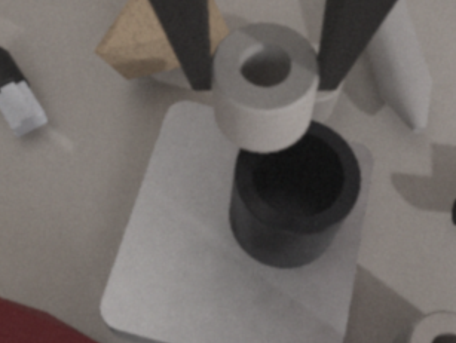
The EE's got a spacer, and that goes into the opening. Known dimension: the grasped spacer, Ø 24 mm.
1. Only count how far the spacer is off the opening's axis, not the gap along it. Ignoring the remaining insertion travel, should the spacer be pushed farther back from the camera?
No.

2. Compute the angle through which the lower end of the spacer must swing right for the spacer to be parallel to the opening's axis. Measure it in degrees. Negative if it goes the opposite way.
-3
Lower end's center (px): (262, 108)
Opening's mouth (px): (298, 172)
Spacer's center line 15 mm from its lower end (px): (264, 74)
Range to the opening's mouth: 16.8 cm
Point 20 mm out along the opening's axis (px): (310, 138)
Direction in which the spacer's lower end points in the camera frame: [0.00, 0.45, 0.89]
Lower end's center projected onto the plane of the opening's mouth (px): (256, 138)
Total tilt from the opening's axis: 3 degrees
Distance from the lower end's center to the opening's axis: 14 mm
